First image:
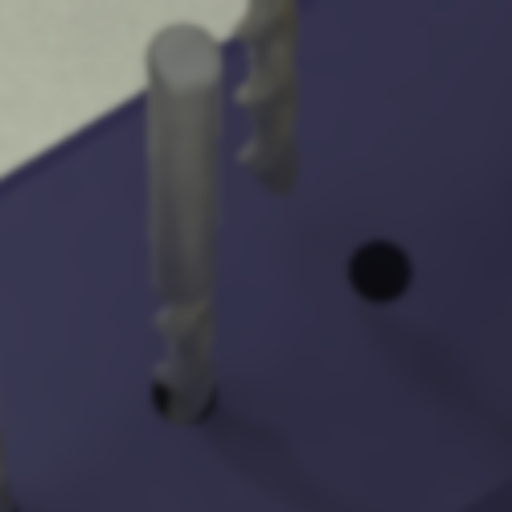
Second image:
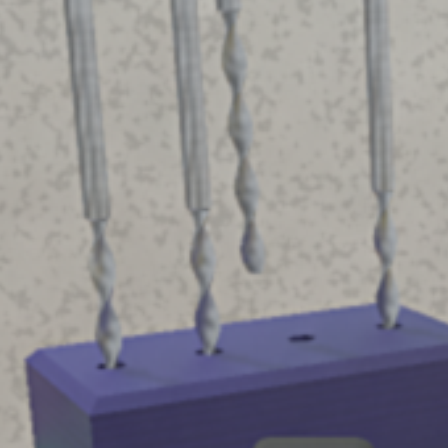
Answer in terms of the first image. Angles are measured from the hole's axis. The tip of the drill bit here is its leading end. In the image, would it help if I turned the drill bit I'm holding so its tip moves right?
No
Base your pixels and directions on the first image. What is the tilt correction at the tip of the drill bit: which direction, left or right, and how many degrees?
Left, 2°
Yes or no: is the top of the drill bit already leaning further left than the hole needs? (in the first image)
yes
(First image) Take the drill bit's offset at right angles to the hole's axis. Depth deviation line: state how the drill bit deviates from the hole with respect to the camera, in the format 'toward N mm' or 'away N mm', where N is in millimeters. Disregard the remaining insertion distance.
away 2 mm
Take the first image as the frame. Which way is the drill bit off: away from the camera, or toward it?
away
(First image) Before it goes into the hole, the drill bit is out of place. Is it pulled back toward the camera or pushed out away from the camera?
Pushed out
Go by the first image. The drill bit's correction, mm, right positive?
6 mm
